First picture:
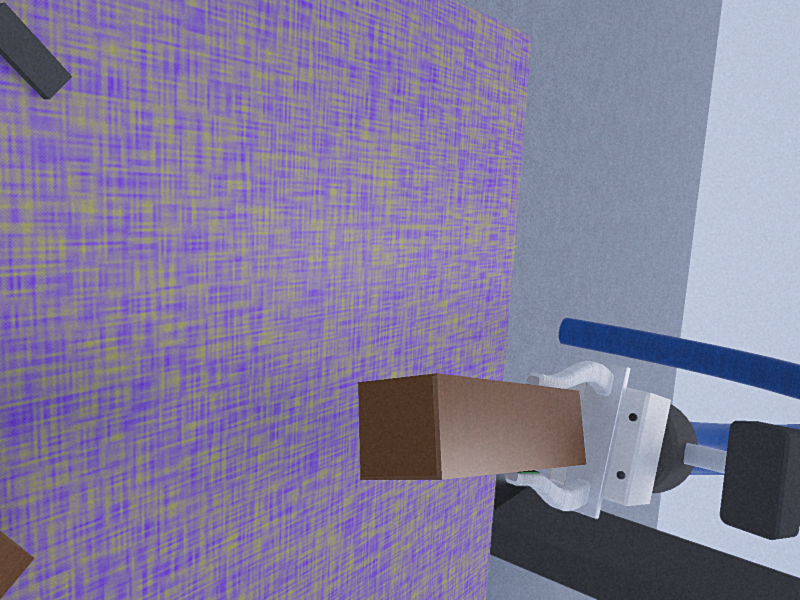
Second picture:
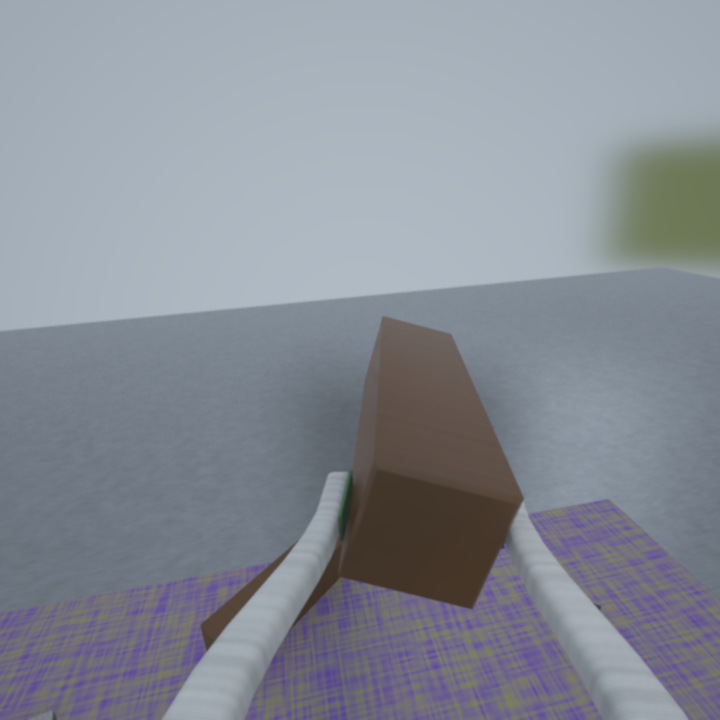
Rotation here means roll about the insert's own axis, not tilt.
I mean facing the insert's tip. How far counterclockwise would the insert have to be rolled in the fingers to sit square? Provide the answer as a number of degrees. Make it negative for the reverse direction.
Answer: -17

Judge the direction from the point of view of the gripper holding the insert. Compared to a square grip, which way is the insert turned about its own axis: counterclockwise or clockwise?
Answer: clockwise
